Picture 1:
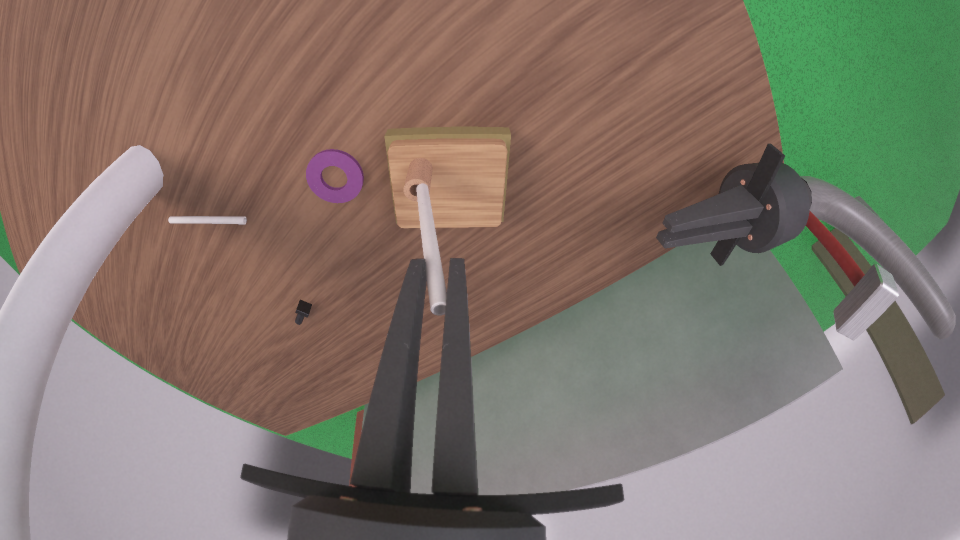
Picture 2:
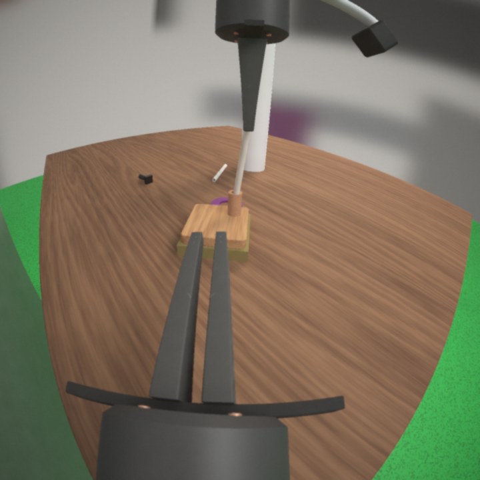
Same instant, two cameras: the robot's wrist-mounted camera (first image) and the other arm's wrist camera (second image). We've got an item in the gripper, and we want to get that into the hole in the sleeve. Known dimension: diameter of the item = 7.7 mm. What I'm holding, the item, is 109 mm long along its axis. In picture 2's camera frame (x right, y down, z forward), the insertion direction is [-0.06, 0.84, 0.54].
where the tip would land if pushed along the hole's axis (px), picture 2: (236, 193)
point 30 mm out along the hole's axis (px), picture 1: (411, 217)
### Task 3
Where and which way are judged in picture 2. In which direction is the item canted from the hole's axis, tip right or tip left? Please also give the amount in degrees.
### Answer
left, 5°
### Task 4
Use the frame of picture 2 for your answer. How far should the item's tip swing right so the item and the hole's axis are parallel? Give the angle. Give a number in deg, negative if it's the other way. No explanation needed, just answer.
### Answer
5
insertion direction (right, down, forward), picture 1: [-0.05, -0.71, 0.70]
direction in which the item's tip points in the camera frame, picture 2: [-0.15, 0.74, 0.66]
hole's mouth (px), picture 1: (416, 190)
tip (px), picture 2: (236, 193)
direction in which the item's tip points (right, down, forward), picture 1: [-0.20, -0.63, 0.75]
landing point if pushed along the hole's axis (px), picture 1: (422, 188)
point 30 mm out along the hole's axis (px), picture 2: (236, 169)
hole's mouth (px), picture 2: (235, 192)
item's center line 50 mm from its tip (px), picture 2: (242, 156)
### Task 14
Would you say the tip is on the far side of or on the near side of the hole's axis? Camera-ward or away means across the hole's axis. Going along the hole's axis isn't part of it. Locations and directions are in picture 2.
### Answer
near side
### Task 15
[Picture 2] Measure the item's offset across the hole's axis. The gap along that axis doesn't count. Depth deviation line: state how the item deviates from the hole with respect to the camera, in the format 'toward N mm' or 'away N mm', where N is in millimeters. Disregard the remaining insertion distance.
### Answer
toward 4 mm
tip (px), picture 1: (422, 188)
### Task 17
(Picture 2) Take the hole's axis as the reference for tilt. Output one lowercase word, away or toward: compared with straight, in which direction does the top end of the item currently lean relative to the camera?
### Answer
toward
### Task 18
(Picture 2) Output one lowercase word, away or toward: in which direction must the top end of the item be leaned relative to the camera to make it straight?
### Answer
away
